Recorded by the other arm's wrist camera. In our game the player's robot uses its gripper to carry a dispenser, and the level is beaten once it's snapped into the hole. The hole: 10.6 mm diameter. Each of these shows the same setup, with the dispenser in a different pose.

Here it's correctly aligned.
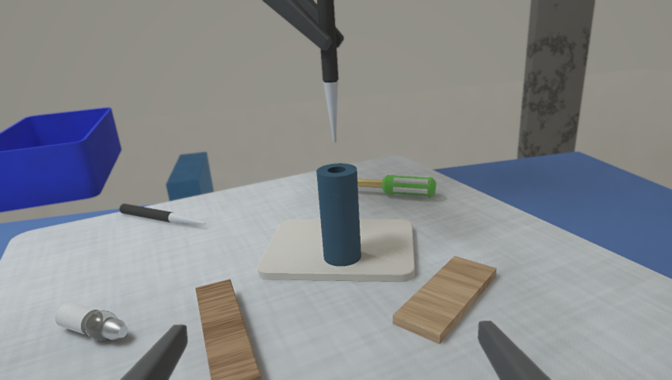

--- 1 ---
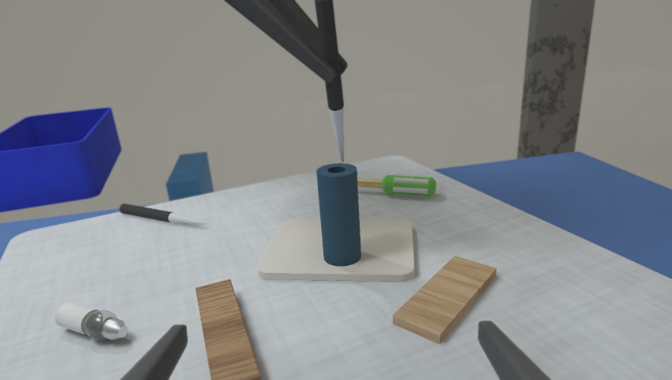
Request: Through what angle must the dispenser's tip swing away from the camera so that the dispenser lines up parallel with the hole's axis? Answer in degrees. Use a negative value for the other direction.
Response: -11
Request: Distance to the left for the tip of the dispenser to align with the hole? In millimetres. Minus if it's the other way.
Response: 3.7
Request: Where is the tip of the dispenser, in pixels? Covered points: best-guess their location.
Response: (342, 161)
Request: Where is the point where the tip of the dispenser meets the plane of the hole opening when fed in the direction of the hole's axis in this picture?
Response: (343, 168)
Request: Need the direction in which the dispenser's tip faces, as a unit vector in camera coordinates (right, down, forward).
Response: [0.11, 0.83, 0.54]
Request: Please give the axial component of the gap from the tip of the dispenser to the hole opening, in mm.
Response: 3.7 mm
